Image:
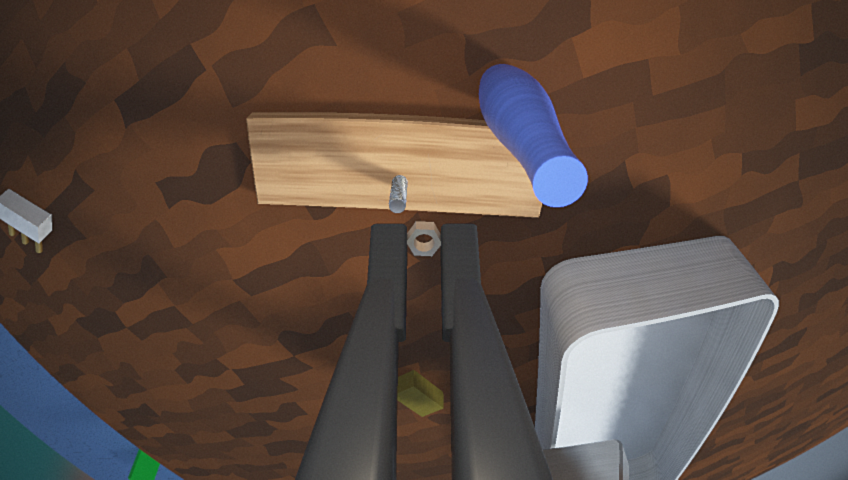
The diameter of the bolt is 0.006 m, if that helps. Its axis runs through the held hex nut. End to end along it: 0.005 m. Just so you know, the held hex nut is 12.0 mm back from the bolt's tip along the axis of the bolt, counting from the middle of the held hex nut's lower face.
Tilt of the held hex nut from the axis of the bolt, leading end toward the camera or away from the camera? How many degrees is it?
3° away

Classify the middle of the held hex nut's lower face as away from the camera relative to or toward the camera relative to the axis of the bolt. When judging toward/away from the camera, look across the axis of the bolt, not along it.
Away
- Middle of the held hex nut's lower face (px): (424, 234)
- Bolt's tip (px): (397, 206)
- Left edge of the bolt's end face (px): (388, 205)
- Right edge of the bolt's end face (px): (405, 206)
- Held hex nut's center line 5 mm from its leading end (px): (424, 242)
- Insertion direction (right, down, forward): [0.00, -0.57, 0.82]
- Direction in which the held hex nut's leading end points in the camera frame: [0.00, -0.53, 0.85]
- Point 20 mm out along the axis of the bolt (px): (393, 240)
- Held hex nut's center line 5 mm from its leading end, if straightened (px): (424, 243)
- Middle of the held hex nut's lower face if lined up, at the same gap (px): (395, 225)
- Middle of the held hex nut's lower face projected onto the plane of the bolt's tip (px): (424, 214)
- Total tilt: 3°
